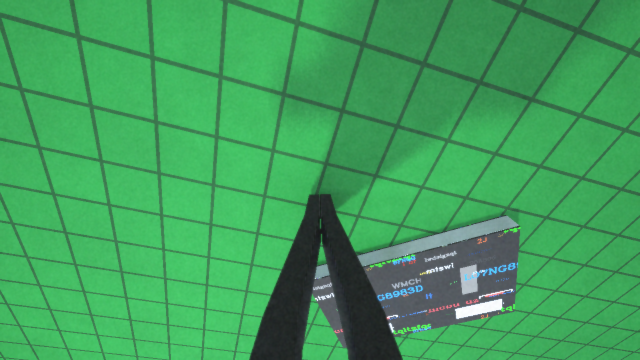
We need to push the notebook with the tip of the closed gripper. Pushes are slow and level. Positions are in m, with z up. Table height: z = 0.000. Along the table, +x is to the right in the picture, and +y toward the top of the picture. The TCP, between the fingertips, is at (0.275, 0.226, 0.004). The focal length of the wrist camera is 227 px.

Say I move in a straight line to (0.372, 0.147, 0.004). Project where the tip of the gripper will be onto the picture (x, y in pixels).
(438, 286)

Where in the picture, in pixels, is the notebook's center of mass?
(413, 290)

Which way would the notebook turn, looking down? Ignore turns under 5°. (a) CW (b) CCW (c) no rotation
a

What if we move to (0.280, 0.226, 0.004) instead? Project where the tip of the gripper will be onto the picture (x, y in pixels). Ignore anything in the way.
(328, 207)
